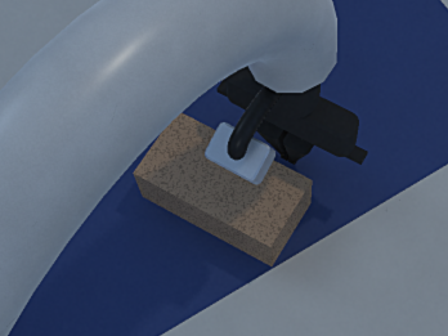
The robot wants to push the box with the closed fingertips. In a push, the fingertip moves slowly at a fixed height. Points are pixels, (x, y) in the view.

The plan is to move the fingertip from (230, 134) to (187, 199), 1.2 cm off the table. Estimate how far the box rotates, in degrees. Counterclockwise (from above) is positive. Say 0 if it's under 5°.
38
